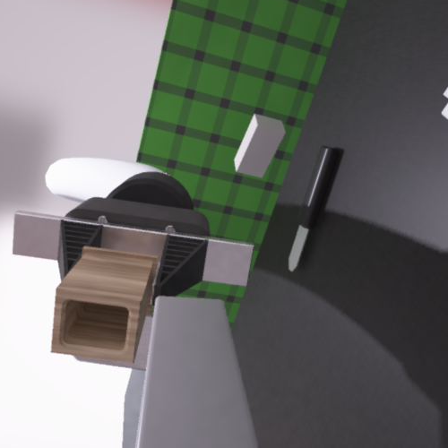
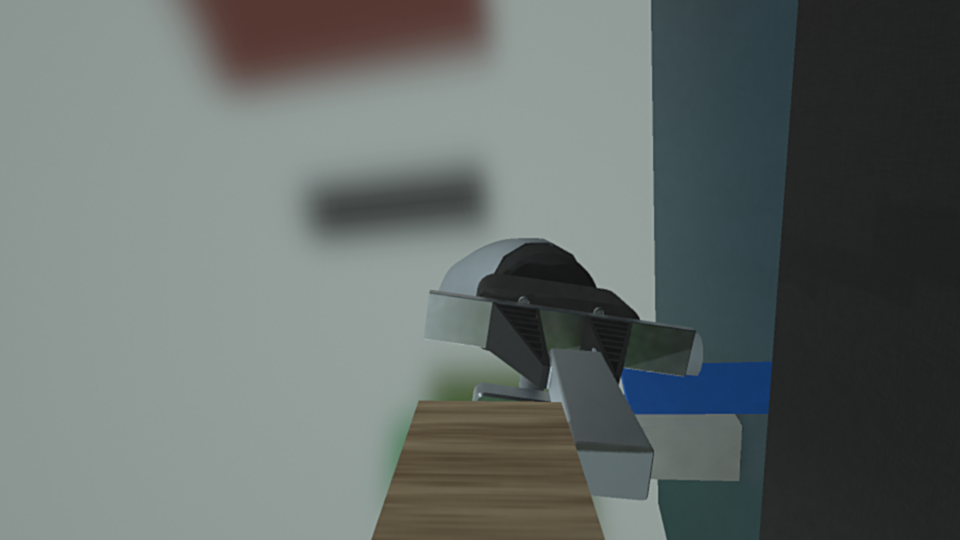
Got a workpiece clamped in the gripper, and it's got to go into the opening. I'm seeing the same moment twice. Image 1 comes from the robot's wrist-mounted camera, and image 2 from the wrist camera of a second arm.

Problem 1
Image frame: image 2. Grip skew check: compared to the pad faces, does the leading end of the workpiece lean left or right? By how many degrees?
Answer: Left, 2°

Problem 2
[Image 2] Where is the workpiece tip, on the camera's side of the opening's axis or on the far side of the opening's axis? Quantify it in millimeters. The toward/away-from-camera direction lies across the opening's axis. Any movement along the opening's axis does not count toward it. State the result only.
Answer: Far side, 20.0 mm

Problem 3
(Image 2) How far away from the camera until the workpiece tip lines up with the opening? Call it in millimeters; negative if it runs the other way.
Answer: -20.0

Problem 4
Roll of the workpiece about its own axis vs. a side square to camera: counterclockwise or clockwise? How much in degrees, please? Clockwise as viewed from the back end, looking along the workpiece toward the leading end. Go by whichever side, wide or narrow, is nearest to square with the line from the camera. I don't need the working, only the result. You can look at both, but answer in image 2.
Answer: Counterclockwise, 24°

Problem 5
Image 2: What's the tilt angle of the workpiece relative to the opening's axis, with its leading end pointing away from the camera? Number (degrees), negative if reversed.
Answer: 0

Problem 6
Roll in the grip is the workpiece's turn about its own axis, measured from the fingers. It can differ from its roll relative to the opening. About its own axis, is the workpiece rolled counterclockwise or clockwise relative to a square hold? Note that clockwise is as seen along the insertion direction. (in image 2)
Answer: Clockwise

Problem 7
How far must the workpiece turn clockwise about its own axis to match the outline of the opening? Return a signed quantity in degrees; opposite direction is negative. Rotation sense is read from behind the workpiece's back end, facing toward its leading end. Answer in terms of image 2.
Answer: 4

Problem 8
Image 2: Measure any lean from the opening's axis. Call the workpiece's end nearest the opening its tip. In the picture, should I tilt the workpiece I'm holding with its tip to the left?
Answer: No

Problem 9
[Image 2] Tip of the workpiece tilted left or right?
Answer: Left

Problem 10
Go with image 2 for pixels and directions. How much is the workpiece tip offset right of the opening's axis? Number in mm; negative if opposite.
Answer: 23.9

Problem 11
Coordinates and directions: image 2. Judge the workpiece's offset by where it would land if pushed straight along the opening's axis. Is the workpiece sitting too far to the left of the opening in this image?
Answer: No
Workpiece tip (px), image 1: (188, 320)
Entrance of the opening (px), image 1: (95, 327)
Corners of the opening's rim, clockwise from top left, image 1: (65, 300), (129, 309), (123, 352), (61, 344)
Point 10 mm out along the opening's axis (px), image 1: (87, 343)
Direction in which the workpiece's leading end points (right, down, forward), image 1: [-0.04, -0.20, 0.98]
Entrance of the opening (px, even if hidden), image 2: (489, 453)
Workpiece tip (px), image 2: (610, 471)
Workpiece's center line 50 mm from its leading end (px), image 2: (578, 381)
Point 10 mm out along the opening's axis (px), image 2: (489, 427)
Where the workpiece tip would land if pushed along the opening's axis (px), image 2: (631, 520)
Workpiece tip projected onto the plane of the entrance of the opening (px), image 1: (189, 297)

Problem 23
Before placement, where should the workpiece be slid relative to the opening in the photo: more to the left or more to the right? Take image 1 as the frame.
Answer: It should be slid more to the left.

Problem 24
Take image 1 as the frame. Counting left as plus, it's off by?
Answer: -25.6 mm
